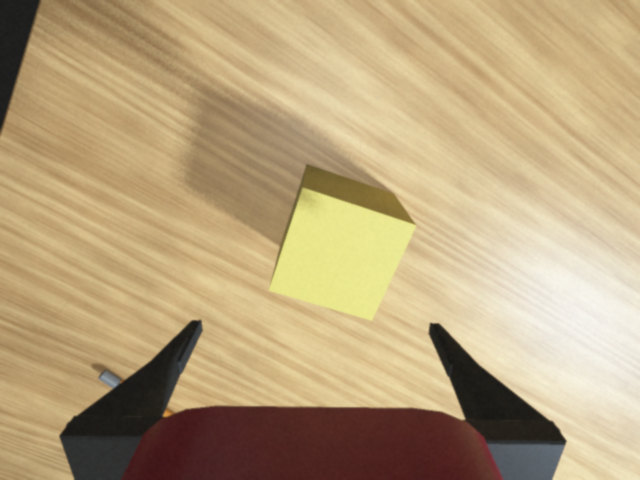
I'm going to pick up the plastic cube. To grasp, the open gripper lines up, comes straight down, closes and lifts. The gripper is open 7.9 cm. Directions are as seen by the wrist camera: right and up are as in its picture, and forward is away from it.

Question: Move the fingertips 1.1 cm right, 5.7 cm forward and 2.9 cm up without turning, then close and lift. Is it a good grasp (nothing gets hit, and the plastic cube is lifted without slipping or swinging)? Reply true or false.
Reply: true

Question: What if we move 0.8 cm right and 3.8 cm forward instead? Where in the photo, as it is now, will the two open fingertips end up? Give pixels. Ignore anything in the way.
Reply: (246, 305) and (421, 307)

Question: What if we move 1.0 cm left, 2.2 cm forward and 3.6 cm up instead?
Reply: (194, 223) and (388, 226)

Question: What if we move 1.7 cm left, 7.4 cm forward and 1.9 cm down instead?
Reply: (214, 328) and (358, 329)

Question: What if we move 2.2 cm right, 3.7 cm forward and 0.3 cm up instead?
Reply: (277, 298) and (453, 300)

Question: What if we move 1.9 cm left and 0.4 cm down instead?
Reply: (148, 334) and (374, 337)

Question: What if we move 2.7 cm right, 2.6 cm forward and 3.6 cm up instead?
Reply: (286, 223) and (474, 226)

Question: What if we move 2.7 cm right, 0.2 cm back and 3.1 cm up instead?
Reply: (278, 236) and (507, 239)

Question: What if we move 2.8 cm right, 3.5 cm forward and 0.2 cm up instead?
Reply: (290, 301) and (468, 304)
